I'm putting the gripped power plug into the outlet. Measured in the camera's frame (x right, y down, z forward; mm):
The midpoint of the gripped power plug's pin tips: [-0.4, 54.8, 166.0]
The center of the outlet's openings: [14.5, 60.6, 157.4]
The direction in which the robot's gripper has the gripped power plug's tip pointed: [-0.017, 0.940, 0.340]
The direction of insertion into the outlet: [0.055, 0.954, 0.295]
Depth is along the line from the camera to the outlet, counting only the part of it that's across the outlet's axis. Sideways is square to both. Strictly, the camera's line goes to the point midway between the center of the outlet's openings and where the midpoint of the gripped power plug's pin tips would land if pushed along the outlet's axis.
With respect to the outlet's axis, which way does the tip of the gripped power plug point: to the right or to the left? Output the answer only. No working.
left

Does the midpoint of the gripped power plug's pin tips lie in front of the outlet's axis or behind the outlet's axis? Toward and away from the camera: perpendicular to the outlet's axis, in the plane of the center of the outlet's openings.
behind

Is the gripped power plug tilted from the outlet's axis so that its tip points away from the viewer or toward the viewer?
away

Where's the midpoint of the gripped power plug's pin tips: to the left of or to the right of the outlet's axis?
left
